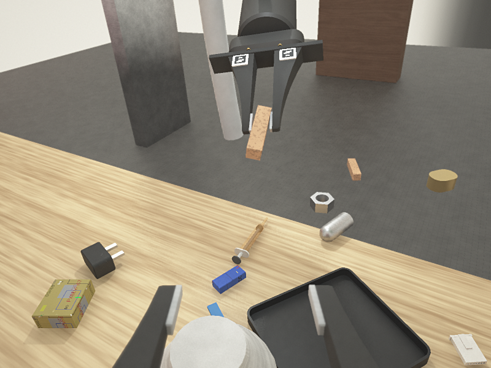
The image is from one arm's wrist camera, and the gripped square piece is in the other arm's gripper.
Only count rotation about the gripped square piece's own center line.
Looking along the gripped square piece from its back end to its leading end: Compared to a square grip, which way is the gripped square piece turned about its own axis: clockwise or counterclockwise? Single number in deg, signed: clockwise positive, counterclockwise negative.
-16

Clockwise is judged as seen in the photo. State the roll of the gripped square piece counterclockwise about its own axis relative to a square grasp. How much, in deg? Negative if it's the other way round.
-16

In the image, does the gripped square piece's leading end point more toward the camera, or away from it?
toward
